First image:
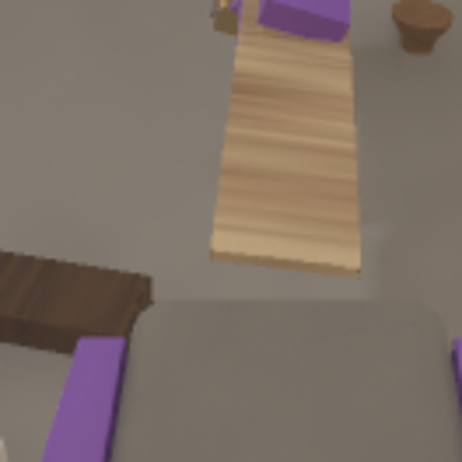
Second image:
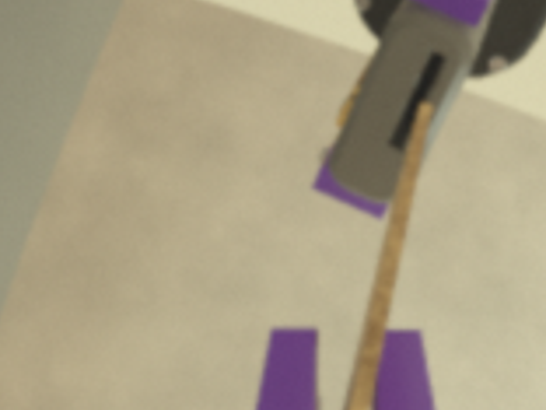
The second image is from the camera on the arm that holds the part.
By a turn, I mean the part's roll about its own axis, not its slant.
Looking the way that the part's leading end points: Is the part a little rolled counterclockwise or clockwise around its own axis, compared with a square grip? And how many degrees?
clockwise, 12.0°
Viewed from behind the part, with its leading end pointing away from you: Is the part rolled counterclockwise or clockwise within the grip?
clockwise
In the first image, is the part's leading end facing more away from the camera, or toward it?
toward
